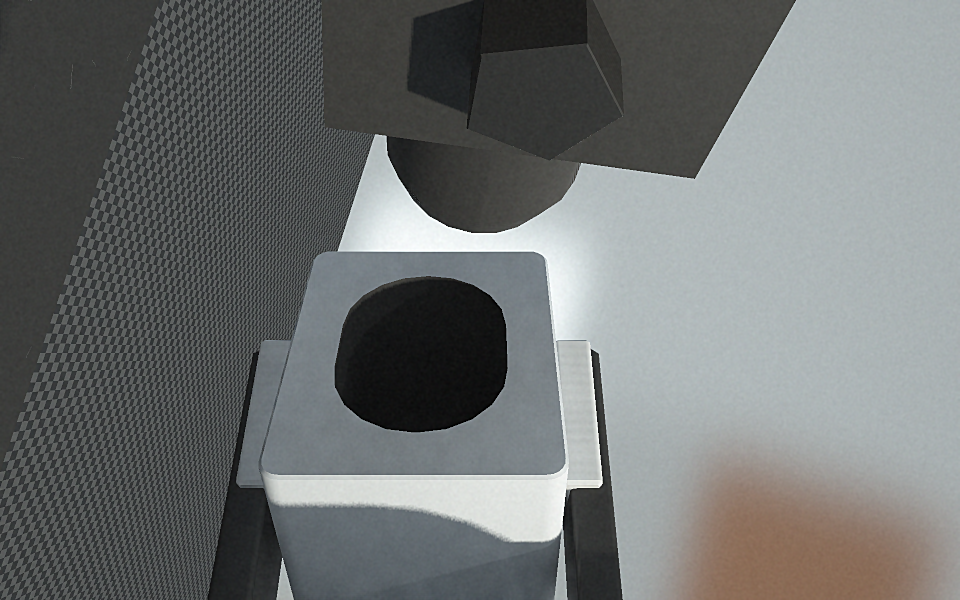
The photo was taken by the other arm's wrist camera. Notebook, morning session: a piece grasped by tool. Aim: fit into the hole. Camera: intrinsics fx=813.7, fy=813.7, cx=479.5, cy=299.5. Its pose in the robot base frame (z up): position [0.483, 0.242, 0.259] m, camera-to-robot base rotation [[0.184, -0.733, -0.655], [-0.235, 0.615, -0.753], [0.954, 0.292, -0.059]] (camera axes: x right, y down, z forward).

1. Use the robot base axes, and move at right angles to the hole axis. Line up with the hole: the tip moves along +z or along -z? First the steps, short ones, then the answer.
Move right ≈ -7.8 mm, along [0.18, -0.28, 0.94]
Move to the far side ≈ -8.4 mm, along [-0.05, -0.96, -0.27]
z: -7.8 × 0.94 + -8.4 × -0.27 = -5.1 mm
Answer: -z
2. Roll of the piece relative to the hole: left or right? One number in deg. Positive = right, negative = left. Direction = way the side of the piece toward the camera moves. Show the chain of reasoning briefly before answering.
Across its tip, its midline runs from (406, 145) to (547, 164)
Matched to the hole, that would run from (406, 146) to (547, 163)
So it's rolled about 2° left
Answer: -2
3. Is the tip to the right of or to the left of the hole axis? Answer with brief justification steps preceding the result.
Tip at (477, 155), hole at (422, 345)
Gap along the axis ≈ 24.0 mm
Pushed straight in, it lands at (477, 304)
Its miss has a component of 56.3 px right
Scale that way ≈ 7.23 px/mm
Offset = 56.3 / 7.23 = 7.8 mm
Answer: Right
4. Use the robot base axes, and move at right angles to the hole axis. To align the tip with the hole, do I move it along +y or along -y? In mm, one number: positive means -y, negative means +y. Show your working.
Move right ≈ -7.8 mm, along [0.18, -0.28, 0.94]
Move to the far side ≈ -8.4 mm, along [-0.05, -0.96, -0.27]
y: -7.8 × -0.28 + -8.4 × -0.96 = 10.2 mm
Answer: -10.2
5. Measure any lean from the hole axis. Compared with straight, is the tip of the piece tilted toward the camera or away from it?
The tip is tilted 19° away from the camera.
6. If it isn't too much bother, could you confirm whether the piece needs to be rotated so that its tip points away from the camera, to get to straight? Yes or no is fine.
No
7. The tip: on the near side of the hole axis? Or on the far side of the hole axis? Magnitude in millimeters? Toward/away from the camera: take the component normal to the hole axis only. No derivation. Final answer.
Far side, 8.4 mm
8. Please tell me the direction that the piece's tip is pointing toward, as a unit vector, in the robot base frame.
[-0.96, -0.28, -0.03]
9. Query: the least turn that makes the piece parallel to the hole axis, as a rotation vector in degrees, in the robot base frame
[-3, 13, -16]
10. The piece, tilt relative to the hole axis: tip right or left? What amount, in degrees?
Left, 7 deg
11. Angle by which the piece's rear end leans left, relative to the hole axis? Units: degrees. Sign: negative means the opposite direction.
-7
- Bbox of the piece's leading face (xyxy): [404, 86, 547, 233]
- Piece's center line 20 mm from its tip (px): (505, 25)
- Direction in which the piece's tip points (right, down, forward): [-0.14, 0.52, 0.84]
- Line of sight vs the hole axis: 48 deg
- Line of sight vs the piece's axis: 42 deg
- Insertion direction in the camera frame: [0.00, 0.77, 0.63]
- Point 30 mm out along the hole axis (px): (410, 145)
